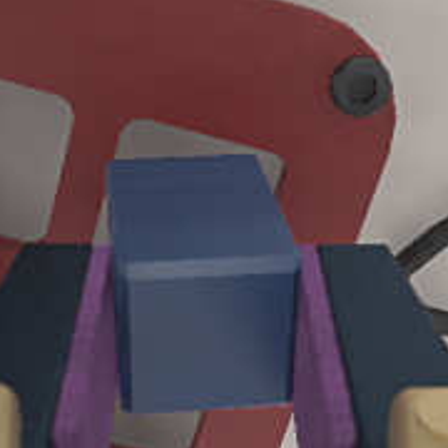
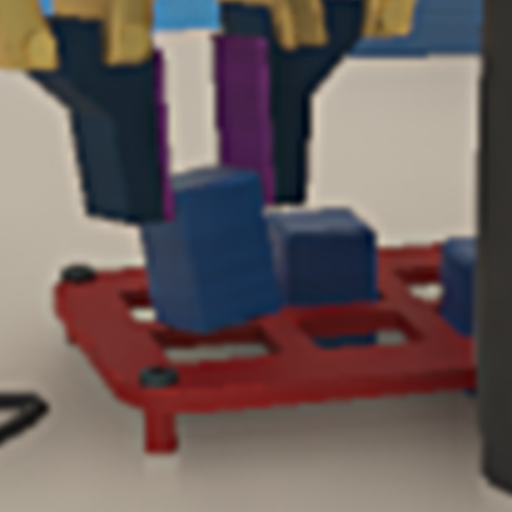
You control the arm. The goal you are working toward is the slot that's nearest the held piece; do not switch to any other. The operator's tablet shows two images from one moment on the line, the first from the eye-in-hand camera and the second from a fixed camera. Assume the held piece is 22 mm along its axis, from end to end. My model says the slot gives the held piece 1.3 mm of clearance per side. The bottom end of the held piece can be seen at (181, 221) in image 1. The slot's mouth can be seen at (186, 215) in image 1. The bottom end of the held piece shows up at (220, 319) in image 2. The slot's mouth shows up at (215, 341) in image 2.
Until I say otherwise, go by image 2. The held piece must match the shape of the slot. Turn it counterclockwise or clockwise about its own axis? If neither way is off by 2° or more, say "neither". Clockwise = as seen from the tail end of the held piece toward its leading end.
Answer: Clockwise

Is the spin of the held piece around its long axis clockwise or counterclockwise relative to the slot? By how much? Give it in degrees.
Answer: Counterclockwise, 16°

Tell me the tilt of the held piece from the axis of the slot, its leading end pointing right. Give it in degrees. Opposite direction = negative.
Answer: 9

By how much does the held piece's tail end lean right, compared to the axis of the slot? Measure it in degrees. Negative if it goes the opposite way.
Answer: -9

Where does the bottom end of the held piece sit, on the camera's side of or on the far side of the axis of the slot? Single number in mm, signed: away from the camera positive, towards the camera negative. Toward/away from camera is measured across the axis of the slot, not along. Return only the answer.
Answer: -0.3

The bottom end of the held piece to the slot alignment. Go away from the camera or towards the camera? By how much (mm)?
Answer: Away, 0.3 mm

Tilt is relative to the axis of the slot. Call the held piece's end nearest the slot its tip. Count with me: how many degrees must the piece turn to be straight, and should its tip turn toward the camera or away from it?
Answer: 4 degrees, away from the camera.

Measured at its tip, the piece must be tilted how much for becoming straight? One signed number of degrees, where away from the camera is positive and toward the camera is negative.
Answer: +4°

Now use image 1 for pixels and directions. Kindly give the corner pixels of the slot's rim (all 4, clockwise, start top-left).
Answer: (126, 113), (292, 158), (242, 309), (85, 269)

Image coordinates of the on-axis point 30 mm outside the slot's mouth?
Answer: (192, 344)

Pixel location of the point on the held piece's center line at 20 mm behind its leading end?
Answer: (207, 331)

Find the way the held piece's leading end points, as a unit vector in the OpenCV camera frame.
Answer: [-0.10, -0.50, 0.86]

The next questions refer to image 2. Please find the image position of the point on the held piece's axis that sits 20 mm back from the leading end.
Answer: (196, 190)

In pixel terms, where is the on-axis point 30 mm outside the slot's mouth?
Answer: (210, 147)

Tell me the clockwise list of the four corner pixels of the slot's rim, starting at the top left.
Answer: (146, 330), (257, 321), (286, 353), (172, 362)

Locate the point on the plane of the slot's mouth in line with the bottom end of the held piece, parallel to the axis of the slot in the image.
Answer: (220, 342)

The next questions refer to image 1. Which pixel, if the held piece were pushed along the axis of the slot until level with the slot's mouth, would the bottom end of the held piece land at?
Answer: (181, 210)
